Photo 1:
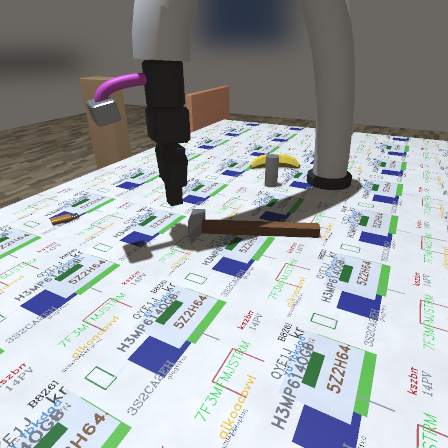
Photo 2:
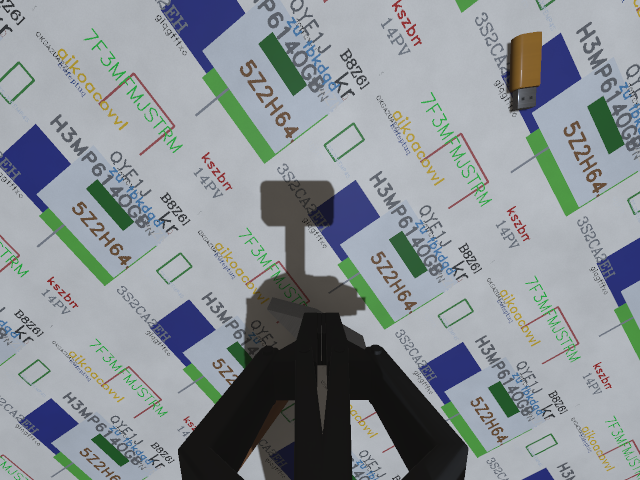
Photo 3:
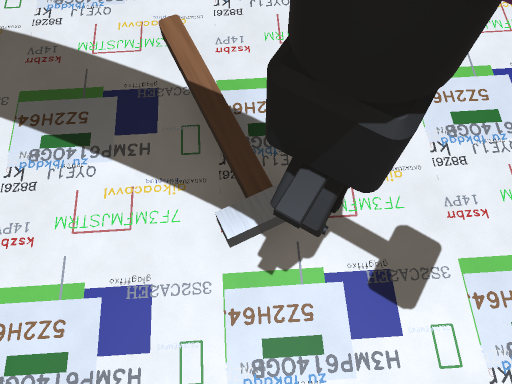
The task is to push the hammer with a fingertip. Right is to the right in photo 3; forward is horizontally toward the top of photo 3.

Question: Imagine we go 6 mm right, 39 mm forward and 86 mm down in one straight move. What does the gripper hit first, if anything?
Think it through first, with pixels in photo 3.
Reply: Path of the gripper's tip: (315, 208) to (307, 201)
Height above the table: 55 mm to -31 mm
After 39 mm, a finger hits the hammer at (299, 199).
Answer: The hammer
